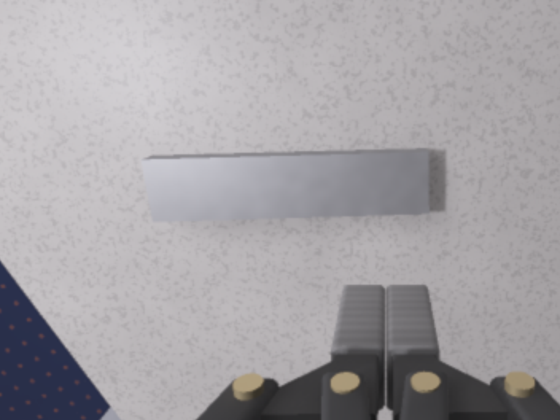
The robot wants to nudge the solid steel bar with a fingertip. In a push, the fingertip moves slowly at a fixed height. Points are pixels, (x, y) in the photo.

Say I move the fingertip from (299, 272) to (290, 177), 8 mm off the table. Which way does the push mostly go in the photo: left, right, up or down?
up

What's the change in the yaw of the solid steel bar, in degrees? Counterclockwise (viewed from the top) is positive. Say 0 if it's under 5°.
0
